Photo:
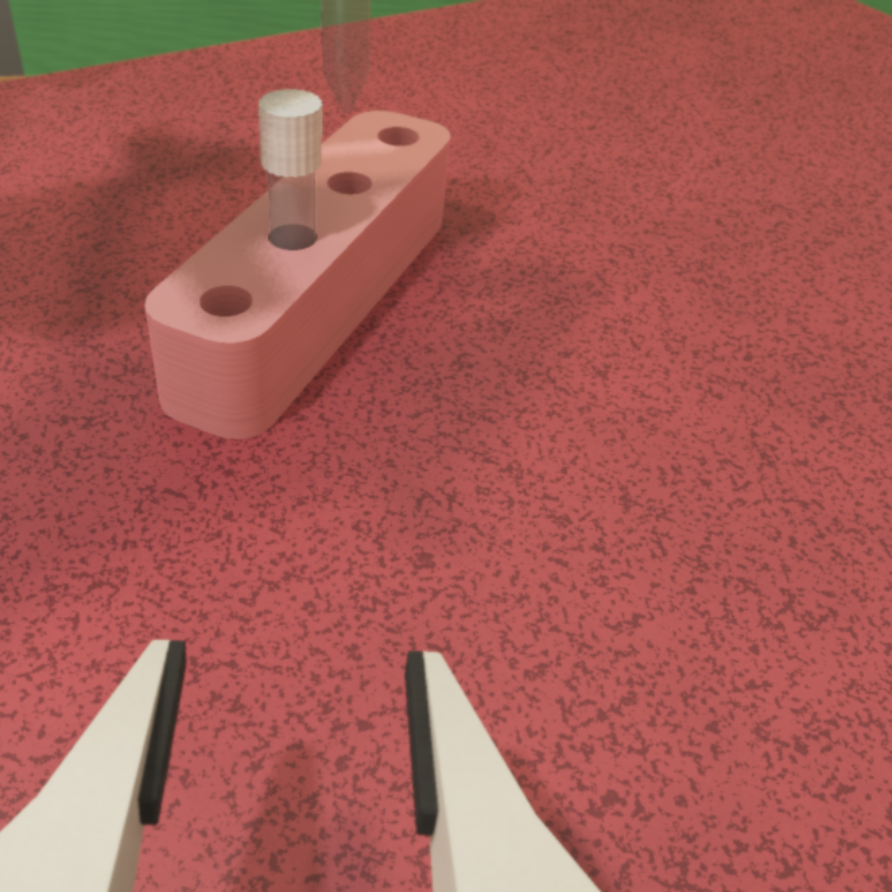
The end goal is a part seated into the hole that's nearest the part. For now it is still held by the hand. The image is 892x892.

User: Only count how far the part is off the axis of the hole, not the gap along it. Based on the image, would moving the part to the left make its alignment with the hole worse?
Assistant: Yes

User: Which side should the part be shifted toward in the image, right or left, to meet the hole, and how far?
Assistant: Right, 1.2 mm

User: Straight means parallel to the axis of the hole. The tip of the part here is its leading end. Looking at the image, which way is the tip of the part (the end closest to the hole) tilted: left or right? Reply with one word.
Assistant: right

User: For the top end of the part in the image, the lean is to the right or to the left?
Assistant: left

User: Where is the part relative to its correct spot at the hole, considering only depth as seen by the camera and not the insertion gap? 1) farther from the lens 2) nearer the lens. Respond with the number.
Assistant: 2

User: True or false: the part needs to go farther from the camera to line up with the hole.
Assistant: True
